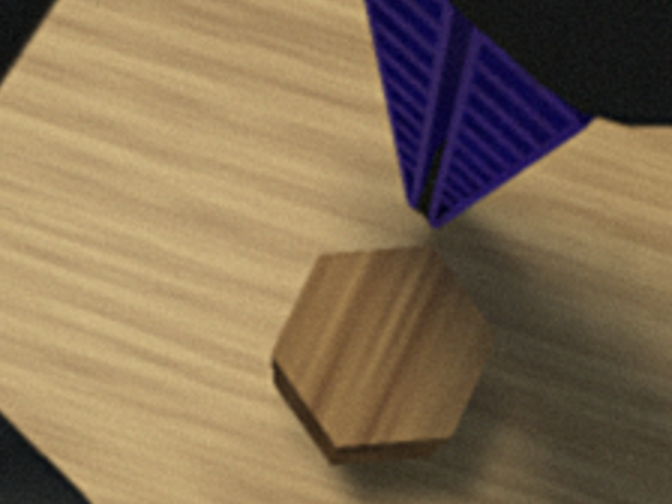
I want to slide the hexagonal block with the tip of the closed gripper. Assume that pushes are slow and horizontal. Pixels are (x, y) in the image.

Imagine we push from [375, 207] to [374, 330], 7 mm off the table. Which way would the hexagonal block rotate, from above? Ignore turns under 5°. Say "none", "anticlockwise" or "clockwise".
none

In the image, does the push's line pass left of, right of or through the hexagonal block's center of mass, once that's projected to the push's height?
Through it

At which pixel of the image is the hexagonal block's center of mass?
[377, 362]

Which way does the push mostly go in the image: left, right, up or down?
down
